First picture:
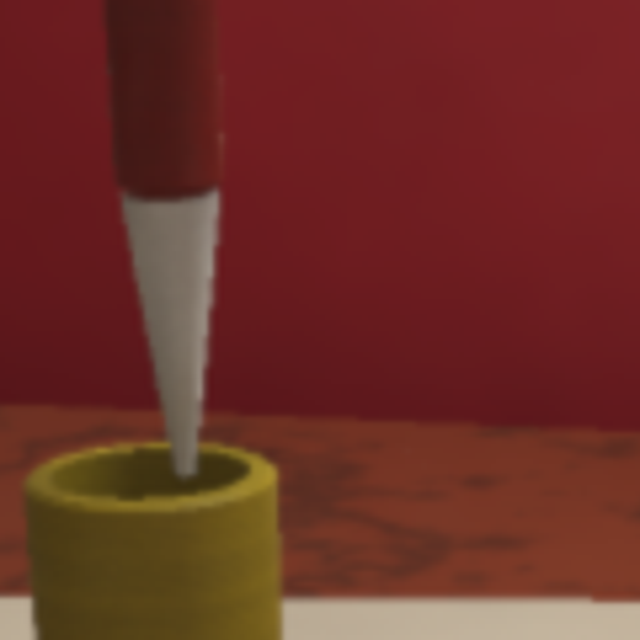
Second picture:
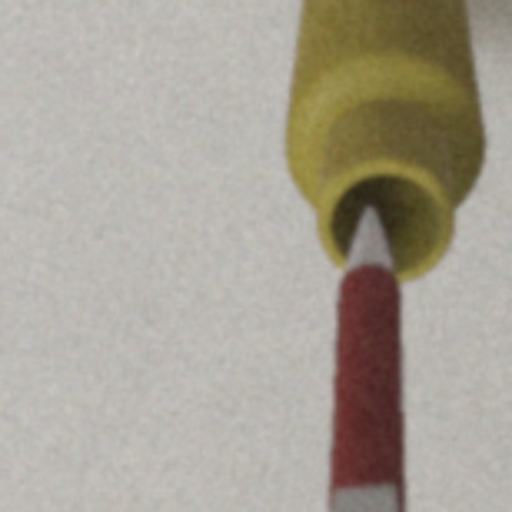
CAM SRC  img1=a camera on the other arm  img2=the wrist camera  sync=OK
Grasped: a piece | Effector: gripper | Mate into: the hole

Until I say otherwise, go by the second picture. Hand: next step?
It's lined up and straight, so guide it straight in.
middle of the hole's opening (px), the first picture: (150, 473)
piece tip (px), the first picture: (184, 473)
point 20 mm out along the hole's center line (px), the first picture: (134, 187)
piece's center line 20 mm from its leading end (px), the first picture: (169, 186)
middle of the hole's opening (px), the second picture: (386, 225)
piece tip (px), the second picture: (370, 212)
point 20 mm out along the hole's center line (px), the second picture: (386, 302)
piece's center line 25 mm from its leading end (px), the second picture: (369, 311)
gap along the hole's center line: 0.2 mm
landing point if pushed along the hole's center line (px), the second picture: (370, 212)
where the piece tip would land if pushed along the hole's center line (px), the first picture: (185, 475)

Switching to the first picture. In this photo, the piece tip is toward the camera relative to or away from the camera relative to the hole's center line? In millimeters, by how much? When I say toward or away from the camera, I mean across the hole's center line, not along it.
1.2 mm toward

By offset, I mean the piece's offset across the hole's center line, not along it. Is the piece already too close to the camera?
Yes

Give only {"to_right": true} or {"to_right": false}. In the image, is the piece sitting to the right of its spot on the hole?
{"to_right": true}

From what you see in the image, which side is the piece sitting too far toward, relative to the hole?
The right
